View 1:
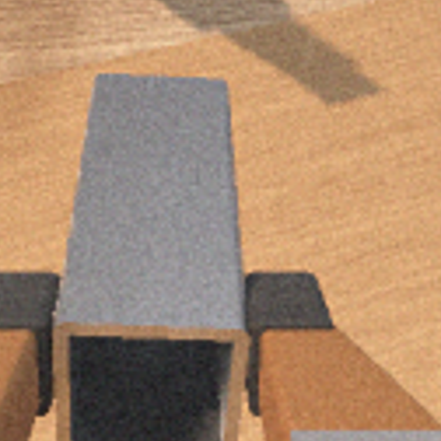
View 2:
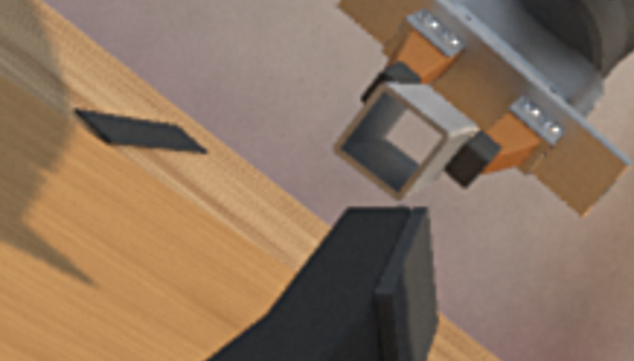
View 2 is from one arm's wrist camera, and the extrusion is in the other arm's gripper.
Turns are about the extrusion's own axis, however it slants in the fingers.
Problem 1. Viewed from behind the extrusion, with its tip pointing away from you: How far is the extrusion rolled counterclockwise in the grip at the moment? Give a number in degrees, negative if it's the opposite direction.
-3

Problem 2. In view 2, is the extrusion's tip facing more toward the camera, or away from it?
toward
